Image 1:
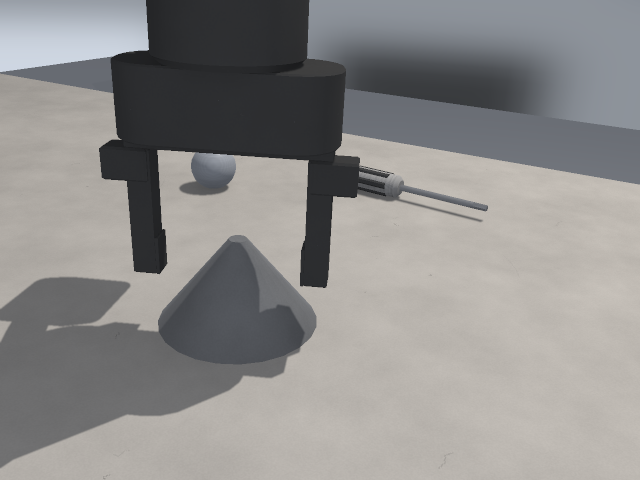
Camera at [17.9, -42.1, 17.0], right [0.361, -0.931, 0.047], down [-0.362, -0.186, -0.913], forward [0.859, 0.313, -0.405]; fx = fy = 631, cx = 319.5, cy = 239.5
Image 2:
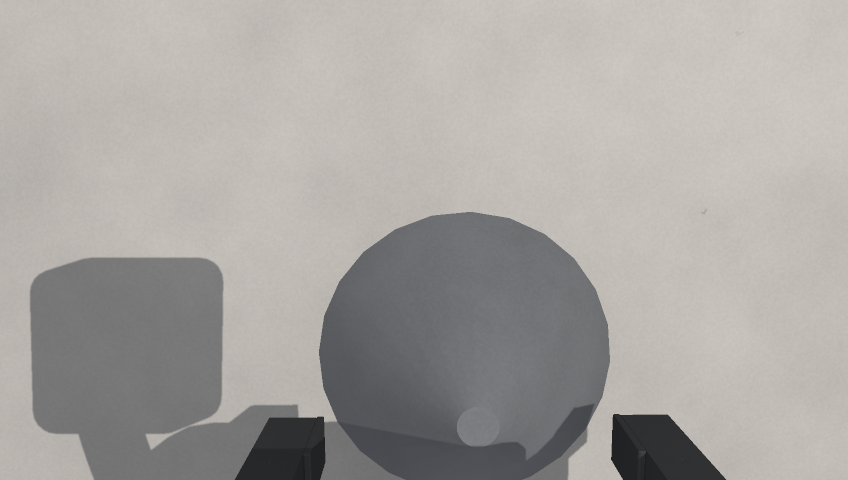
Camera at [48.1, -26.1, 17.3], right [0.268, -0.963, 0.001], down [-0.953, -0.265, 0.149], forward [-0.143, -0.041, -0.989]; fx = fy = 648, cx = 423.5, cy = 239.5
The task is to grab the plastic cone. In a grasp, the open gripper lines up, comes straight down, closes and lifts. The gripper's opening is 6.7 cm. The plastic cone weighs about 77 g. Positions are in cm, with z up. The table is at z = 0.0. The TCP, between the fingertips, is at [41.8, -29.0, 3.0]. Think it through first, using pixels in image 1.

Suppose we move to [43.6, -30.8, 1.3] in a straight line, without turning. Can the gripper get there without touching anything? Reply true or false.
Path of the gripper's tip: [231, 275] to [280, 298]
Height above the table: 3.0 cm to 1.3 cm
After 1.6 cm, a finger hits the plastic cone at [193, 277].
Answer: false
